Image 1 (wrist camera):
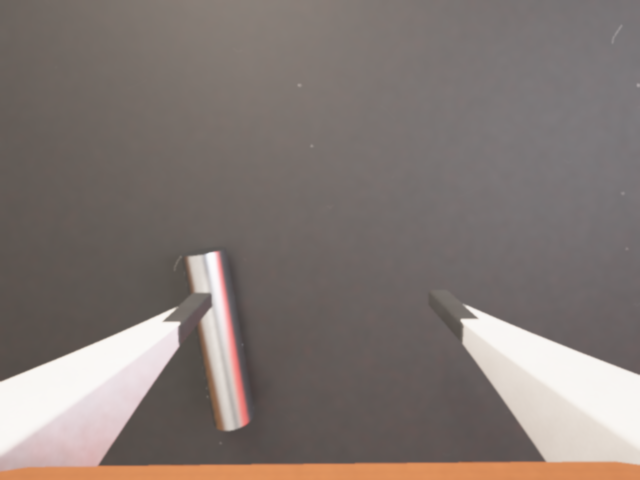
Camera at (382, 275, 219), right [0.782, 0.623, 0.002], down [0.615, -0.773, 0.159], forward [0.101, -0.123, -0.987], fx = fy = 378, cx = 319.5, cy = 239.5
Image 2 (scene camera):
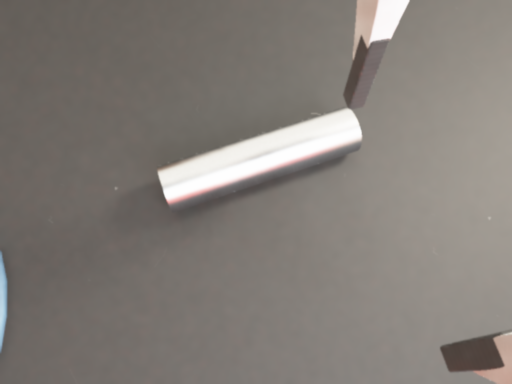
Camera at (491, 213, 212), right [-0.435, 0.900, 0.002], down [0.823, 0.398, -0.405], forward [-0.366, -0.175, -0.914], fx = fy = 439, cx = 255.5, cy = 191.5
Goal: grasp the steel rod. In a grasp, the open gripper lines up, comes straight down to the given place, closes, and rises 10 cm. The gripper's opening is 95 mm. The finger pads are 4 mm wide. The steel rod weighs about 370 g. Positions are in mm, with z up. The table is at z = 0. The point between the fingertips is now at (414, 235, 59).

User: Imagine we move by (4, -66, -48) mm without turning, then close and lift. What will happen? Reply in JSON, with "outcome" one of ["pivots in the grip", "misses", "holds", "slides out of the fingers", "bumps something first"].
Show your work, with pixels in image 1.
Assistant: Open fingertips: (175, 362) and (336, 361)
Their height above the table: 11 mm
Way in: clear.
The fingers overlap it by 13 mm from their tips.
Width at the pads: 26 mm
Once gripped, the pads press on it about 15° from head-on.
Weight: about 370 g
Center of mass: (219, 337), 16 mm horizontally from the middle of where it's gripped
The pads can hold that.
Answer: {"outcome": "holds"}
